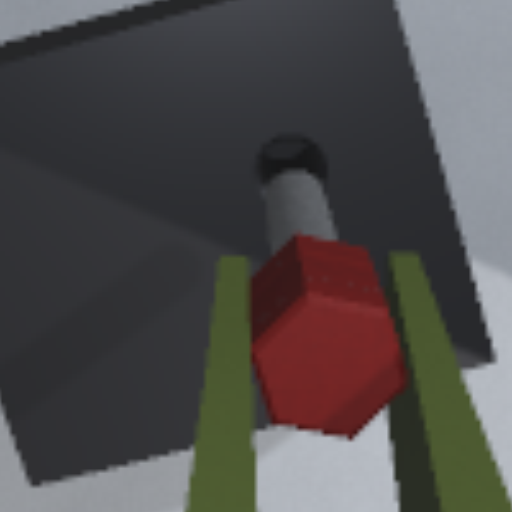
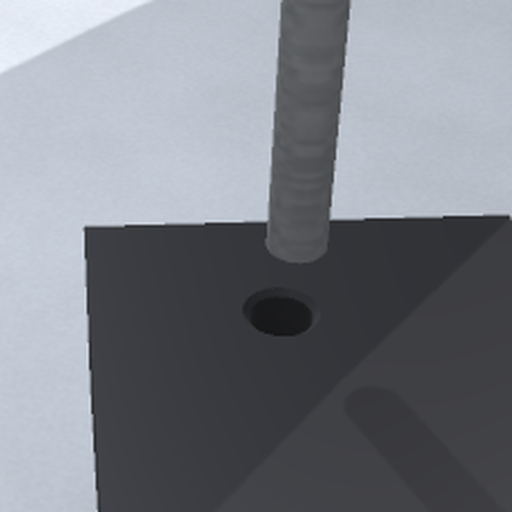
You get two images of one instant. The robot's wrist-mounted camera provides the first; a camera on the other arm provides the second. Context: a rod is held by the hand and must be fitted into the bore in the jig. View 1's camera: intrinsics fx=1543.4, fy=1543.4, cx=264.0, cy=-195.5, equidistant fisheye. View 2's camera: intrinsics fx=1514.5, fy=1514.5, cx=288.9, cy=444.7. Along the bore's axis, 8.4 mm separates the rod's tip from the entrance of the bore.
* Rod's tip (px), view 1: [294, 198]
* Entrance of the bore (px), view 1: [290, 170]
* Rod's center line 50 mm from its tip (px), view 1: [329, 368]
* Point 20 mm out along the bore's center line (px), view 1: [300, 217]
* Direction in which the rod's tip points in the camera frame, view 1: [-0.03, 0.02, 1.00]
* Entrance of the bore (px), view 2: [281, 311]
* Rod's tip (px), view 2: [296, 244]
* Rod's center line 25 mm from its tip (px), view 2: [315, 7]
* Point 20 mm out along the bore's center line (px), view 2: [293, 140]
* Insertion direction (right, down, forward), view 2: [-0.06, 0.72, 0.69]
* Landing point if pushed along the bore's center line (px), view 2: [291, 312]
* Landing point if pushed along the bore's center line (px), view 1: [290, 180]
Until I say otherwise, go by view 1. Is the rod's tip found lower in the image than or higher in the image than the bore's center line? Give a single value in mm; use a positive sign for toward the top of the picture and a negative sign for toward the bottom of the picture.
-1.0
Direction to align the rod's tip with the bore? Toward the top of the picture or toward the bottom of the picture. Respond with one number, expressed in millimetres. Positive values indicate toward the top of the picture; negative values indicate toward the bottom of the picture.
1.0
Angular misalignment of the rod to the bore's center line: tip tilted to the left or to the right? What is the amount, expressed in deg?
0°
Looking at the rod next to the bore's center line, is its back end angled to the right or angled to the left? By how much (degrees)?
0°
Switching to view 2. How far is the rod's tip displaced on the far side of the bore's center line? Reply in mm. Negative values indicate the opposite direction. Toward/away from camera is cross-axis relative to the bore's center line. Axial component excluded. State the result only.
-0.1
